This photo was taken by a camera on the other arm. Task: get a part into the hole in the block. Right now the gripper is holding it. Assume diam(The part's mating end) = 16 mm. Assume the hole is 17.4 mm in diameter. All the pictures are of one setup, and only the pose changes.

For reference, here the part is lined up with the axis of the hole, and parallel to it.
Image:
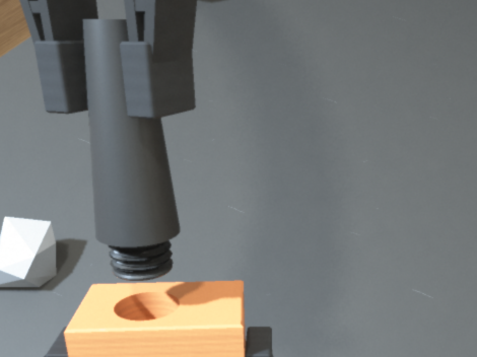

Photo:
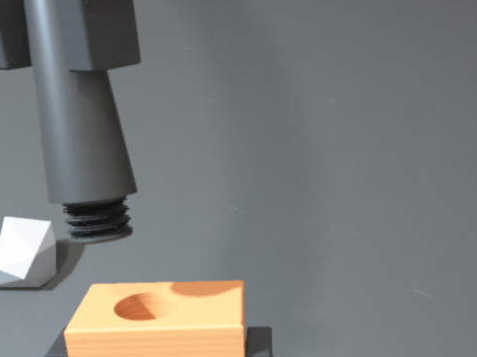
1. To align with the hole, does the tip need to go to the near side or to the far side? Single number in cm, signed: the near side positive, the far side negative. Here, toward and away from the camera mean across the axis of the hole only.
0.0
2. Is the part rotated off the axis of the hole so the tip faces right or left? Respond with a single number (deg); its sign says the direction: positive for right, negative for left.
3

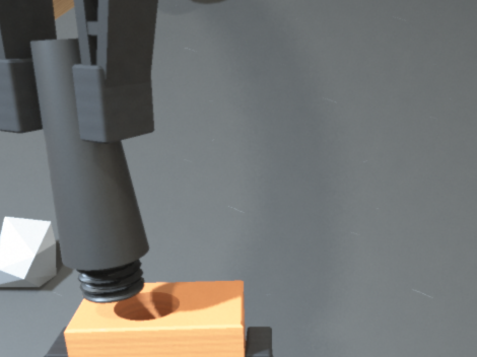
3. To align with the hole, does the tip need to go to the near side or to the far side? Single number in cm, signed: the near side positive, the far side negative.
-0.3
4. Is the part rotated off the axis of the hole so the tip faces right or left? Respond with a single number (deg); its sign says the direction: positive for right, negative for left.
3

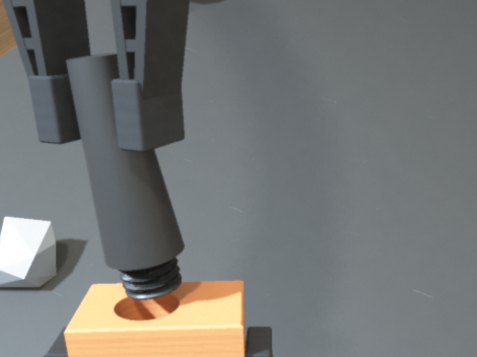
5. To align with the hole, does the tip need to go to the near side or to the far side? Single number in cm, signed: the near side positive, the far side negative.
0.3
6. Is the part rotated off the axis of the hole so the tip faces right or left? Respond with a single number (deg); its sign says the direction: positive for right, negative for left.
7

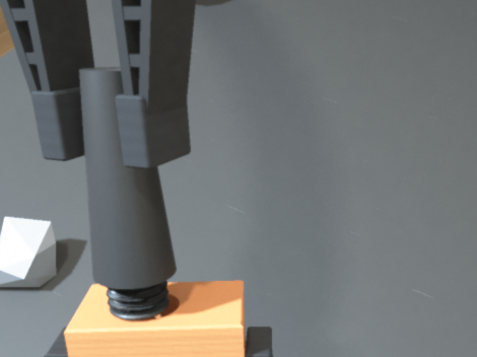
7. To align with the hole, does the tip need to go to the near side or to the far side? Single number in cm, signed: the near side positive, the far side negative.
-0.2
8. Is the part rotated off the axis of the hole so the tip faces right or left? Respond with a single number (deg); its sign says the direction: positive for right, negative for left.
0

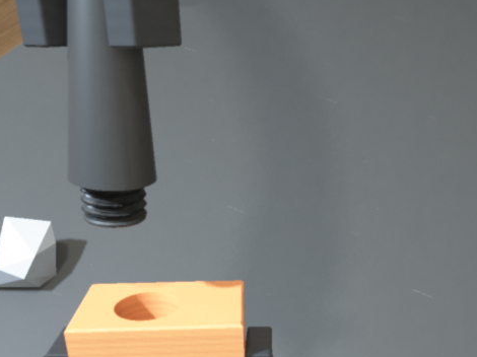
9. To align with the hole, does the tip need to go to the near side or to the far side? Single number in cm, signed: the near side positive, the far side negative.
0.3
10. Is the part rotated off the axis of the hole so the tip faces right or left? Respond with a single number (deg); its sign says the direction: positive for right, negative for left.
-4

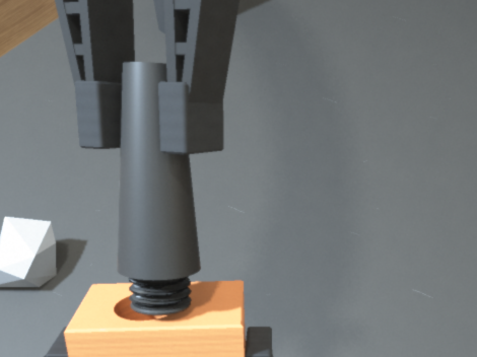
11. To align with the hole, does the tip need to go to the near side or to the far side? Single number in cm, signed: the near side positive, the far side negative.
-0.5
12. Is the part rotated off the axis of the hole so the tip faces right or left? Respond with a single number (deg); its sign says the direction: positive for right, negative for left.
-4

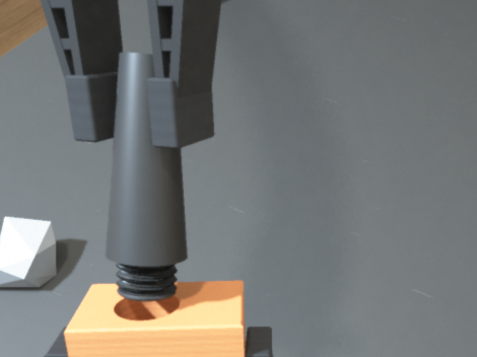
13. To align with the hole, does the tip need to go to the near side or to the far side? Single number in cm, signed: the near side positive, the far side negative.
0.1
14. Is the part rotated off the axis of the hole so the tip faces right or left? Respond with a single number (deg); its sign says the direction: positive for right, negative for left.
-6
